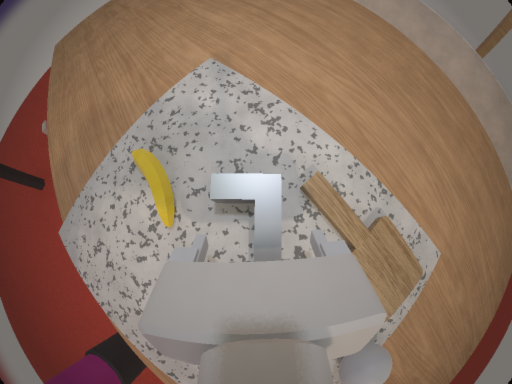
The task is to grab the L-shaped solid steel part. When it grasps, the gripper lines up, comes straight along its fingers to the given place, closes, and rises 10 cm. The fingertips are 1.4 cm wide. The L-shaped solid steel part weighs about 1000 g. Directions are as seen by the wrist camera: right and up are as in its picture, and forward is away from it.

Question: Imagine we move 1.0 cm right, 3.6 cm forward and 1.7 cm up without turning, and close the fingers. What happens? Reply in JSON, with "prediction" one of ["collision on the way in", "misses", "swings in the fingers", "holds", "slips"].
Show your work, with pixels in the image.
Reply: Open fingertips: [224, 216] and [310, 212]
Their height above the table: 1.4 cm
Way in: clear.
The fingers overlap it by 2.4 cm from their tips.
Width at the pads: 2.7 cm
Once gripped, the pads press on it head-on.
Weight: about 1000 g
Center of mass: [258, 222]
The pads can hold that.
Answer: {"prediction": "holds"}

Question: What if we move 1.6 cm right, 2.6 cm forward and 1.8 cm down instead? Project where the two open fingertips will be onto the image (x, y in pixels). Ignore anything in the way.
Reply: [229, 251] and [317, 246]

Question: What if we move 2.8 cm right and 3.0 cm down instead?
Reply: [239, 273] and [336, 265]
